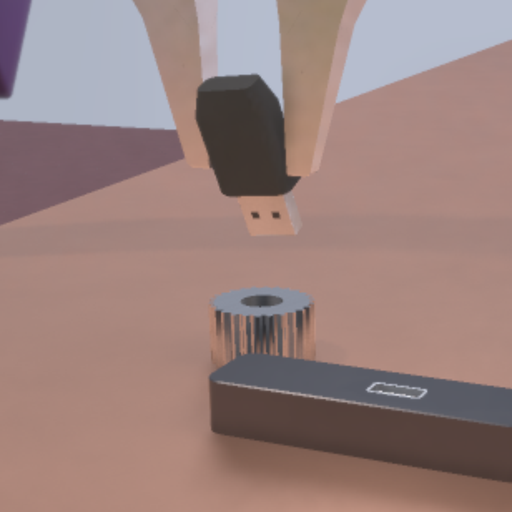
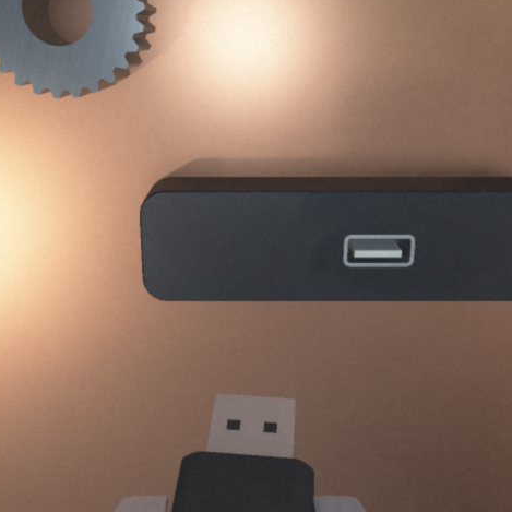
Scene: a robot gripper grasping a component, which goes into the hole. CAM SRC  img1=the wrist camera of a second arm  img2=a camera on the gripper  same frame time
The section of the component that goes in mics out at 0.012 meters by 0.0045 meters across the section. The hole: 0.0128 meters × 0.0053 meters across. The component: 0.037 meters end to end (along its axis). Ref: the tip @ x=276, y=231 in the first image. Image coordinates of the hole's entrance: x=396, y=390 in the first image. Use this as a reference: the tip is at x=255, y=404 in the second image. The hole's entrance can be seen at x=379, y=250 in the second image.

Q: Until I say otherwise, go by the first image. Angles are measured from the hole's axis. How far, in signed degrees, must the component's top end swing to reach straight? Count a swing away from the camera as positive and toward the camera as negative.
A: +17°

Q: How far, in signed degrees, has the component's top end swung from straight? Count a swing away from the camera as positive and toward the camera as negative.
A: -17°

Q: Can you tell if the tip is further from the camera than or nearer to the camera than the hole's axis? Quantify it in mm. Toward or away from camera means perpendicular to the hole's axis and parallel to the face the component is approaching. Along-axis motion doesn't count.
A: nearer, 0.5 mm

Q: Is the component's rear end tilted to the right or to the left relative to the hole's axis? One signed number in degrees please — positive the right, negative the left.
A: -14

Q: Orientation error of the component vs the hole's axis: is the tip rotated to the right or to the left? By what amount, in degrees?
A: right, 14 deg

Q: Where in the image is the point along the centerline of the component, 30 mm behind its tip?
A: x=238, y=113

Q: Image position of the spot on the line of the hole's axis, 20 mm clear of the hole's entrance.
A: x=397, y=312

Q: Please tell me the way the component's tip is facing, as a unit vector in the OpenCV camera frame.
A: [0.21, 0.78, 0.59]

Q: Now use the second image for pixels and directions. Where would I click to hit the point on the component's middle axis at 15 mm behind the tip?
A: x=245, y=493

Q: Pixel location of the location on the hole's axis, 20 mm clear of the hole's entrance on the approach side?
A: x=400, y=285

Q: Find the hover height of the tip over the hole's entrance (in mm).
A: 40.0 mm

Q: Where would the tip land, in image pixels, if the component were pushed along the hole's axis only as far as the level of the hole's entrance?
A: x=252, y=305

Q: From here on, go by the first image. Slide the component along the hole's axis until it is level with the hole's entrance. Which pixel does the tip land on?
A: x=280, y=392
